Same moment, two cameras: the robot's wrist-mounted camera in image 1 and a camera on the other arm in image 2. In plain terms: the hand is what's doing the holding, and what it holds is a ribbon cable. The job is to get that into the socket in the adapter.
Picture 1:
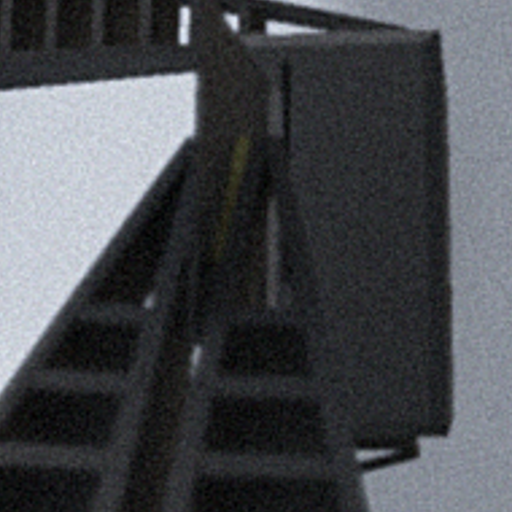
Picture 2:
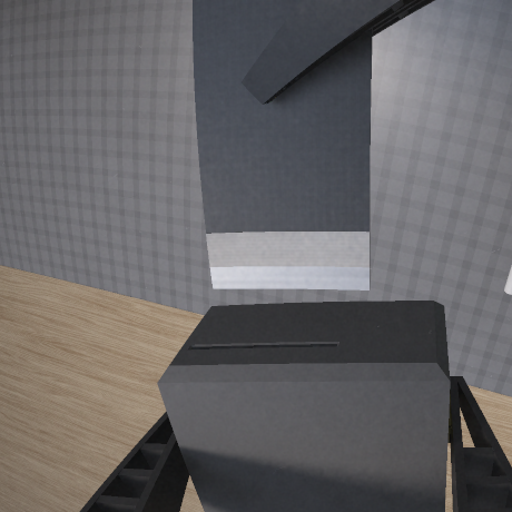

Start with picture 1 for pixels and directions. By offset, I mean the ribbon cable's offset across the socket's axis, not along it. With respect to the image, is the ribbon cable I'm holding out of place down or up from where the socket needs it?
down
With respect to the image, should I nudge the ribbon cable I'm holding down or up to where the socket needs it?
up
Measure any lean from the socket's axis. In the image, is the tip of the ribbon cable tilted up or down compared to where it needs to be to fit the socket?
up
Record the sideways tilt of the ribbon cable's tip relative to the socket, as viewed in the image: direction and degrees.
Left, 2°
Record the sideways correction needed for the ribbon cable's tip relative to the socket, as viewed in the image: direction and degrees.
Right, 2°
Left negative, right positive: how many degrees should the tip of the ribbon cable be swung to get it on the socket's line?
2°
